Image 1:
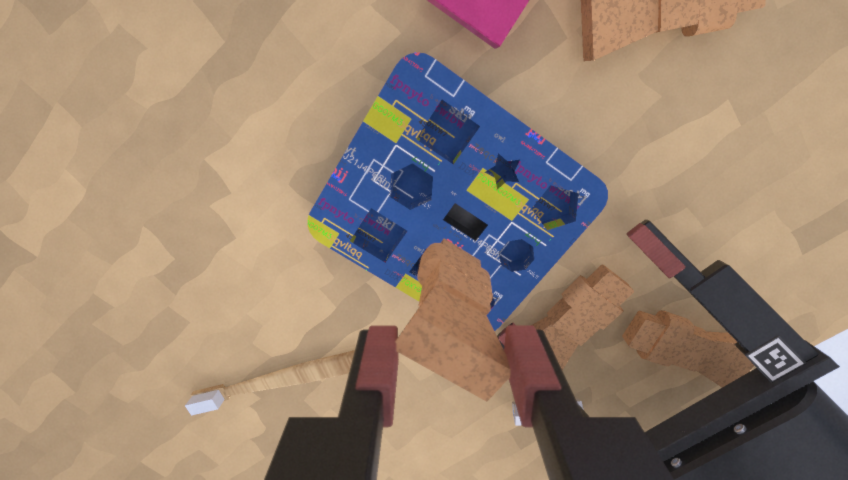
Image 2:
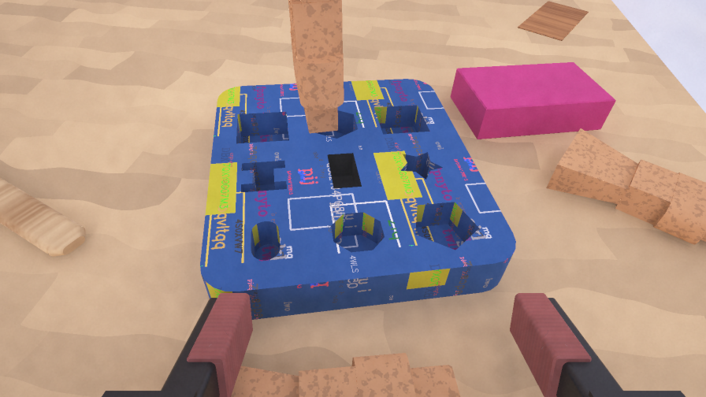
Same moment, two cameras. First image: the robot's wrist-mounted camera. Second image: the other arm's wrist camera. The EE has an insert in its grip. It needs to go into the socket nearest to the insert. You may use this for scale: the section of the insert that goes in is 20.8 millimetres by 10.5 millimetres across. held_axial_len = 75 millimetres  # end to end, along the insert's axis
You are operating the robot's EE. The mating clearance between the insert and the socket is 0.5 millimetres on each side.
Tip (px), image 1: [456, 257]
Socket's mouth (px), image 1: [465, 222]
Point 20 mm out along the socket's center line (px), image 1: [467, 236]
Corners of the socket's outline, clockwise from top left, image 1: [454, 202], [488, 224], [475, 241], [442, 219]
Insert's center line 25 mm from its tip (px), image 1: [455, 282]
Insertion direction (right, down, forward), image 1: [0.04, -0.37, 0.93]
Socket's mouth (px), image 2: [343, 170]
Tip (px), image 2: [319, 117]
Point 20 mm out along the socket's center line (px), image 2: [345, 130]
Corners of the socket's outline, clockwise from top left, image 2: [327, 154], [353, 152], [361, 186], [333, 188]
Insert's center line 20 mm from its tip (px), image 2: [316, 67]
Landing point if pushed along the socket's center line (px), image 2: [320, 171]
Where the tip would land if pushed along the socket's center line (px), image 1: [454, 236]

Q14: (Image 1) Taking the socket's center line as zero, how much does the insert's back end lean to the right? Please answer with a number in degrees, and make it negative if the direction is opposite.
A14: -3

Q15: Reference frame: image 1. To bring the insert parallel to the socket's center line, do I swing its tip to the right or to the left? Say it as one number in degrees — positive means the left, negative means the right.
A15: 3

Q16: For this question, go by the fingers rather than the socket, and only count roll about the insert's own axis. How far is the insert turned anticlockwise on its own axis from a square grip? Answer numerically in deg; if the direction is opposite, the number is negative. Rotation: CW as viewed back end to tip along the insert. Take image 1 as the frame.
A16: -32

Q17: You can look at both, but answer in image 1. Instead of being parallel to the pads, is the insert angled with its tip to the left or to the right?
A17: Right

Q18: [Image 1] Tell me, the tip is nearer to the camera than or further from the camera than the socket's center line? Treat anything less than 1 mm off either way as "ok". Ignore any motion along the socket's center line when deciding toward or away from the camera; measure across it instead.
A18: Further

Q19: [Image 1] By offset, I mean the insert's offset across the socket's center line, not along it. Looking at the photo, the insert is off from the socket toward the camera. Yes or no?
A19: No

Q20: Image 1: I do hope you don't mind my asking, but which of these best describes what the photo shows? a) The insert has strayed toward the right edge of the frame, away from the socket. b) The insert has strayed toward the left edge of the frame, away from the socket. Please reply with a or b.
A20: b

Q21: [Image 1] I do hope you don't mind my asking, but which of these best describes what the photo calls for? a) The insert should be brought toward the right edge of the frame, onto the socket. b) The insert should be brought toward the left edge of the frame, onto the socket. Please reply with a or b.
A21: a
